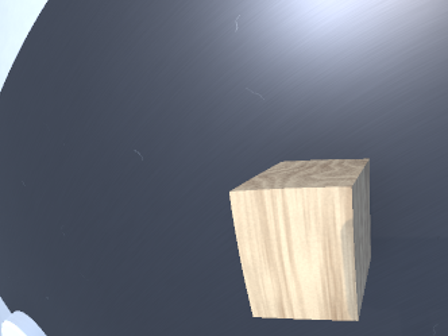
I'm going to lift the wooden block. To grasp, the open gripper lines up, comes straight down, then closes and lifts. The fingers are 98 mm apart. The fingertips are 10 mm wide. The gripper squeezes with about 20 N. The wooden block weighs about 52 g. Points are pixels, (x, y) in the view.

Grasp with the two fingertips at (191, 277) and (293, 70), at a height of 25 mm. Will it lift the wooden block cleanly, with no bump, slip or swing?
No
